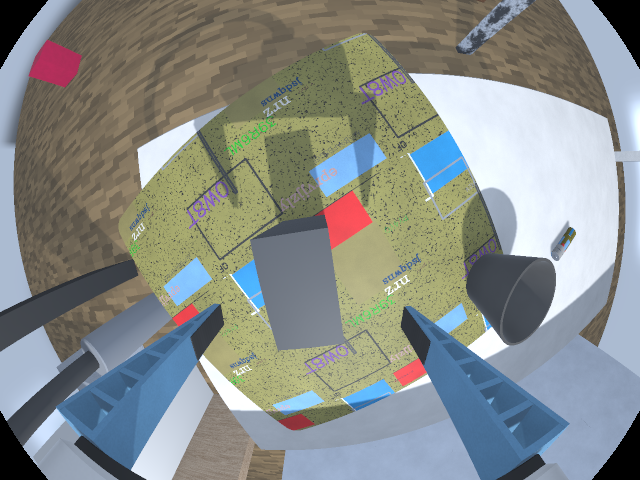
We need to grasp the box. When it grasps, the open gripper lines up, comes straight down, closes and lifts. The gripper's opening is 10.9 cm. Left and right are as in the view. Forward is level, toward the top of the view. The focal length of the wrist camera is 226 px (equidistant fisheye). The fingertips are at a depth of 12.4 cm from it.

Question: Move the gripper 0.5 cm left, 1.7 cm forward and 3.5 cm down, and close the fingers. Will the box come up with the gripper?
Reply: Yes

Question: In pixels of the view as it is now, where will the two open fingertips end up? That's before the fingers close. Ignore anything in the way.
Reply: [231, 270] and [382, 272]

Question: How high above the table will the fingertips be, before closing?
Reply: 5.6 cm

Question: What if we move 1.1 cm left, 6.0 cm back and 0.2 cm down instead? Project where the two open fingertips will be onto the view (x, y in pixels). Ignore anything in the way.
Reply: [225, 379] and [373, 385]

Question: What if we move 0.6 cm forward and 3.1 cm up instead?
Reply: [197, 331] and [423, 335]

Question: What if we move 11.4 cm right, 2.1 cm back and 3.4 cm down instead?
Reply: [391, 318] and [495, 305]
